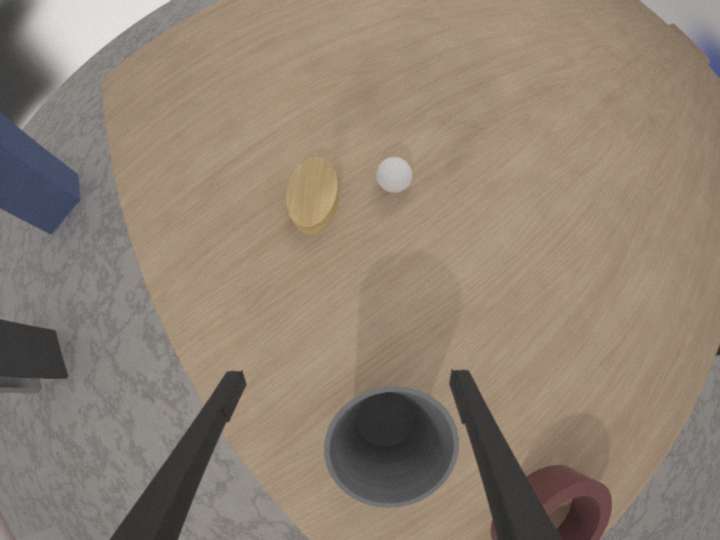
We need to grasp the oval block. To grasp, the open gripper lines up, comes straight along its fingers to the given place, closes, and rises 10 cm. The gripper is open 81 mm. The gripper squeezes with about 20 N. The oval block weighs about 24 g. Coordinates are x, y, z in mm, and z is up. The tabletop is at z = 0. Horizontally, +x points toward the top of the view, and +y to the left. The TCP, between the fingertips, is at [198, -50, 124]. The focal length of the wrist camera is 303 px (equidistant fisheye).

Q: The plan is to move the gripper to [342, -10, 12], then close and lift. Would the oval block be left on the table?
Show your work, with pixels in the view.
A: Open fingertips: [267, 196] and [357, 190]
Their height above the table: 12 mm
Way in: clear.
The fingers overlap it by 9 mm from their tips.
Width at the pads: 43 mm
Once gripped, the pads press on it head-on.
Weight: about 24 g
Center of mass: [313, 194]
The pads can hold that.
Answer: No.
